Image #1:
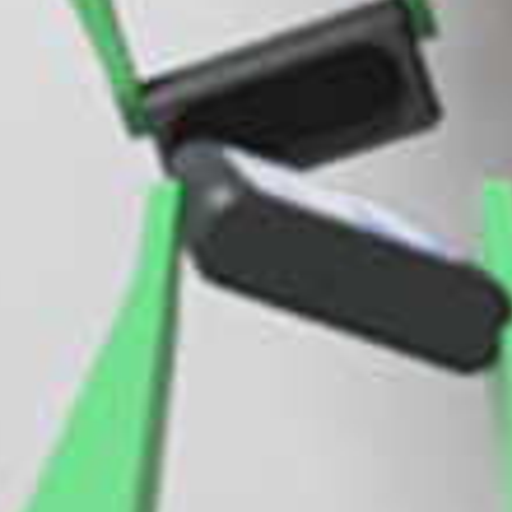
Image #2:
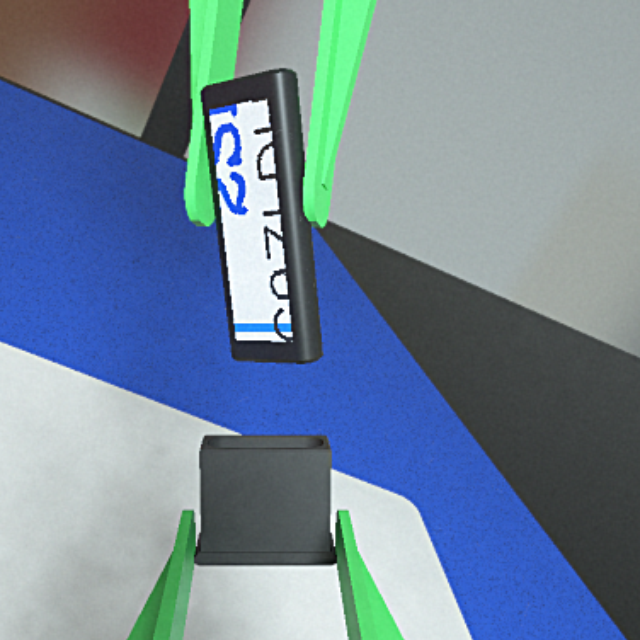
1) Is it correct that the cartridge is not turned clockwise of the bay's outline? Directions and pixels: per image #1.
No
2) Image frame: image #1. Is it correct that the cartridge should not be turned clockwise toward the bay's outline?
Yes
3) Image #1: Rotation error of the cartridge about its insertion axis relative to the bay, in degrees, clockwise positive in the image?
+39
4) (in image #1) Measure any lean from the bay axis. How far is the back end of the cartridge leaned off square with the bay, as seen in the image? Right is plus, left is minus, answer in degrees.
6°
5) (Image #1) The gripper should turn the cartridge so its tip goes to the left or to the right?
So the tip goes to the right.
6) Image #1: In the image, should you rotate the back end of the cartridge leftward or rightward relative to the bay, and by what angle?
Leftward, 6°
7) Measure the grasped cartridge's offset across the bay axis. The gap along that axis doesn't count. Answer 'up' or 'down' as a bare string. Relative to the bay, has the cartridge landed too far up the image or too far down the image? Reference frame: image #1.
down
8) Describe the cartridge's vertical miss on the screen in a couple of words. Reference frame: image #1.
Too far down
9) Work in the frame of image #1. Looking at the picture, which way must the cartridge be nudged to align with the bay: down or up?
Up
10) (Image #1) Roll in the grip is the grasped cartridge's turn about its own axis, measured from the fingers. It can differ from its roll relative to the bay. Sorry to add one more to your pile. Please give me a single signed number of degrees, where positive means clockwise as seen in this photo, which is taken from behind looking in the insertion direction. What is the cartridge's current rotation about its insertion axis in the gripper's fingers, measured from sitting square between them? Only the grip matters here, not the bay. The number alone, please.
20
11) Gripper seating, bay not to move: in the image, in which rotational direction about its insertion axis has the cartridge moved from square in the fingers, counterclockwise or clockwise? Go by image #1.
Clockwise
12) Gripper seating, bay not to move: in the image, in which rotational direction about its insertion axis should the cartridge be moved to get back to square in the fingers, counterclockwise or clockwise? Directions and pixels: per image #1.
Counterclockwise
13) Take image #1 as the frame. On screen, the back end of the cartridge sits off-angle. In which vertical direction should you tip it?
Down
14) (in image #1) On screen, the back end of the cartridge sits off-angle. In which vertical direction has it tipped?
Up
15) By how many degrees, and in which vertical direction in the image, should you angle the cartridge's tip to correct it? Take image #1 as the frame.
2° up
